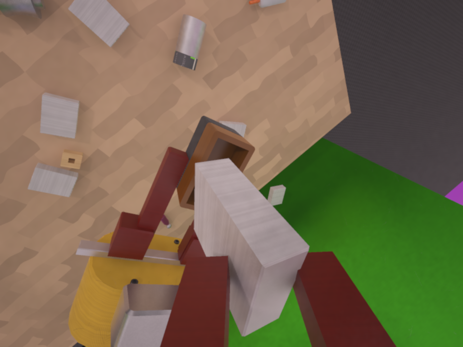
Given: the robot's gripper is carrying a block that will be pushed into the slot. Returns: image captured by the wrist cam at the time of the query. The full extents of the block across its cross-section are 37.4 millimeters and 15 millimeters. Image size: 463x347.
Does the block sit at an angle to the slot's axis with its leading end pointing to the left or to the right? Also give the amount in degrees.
5.5° left
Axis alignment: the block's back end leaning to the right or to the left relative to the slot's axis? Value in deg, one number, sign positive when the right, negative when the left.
5.5
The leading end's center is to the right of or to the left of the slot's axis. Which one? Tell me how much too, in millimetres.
7.4 mm left
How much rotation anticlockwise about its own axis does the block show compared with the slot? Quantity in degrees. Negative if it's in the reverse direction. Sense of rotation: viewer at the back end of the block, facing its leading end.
24.6
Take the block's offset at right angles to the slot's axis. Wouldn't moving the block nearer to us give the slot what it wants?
No
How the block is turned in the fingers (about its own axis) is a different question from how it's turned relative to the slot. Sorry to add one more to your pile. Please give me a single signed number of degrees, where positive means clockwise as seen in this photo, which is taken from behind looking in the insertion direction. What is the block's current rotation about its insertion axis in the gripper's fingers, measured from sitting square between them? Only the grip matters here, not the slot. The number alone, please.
10.7
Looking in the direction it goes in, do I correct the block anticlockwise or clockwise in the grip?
anticlockwise
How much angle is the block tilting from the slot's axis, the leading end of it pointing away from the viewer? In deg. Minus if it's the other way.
-9.1
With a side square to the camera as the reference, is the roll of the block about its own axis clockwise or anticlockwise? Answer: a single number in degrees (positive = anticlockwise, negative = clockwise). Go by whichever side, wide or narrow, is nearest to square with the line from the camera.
-27.0
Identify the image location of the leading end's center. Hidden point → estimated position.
(209, 195)
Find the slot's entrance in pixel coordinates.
(217, 177)
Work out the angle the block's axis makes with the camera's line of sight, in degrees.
44.0
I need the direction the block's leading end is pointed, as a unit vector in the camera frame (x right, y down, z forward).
[-0.44, -0.52, 0.73]
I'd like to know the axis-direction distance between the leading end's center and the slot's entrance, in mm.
23.2
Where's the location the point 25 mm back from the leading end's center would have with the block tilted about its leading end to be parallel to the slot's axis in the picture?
(224, 231)
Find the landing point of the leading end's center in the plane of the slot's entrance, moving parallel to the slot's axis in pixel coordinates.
(200, 172)
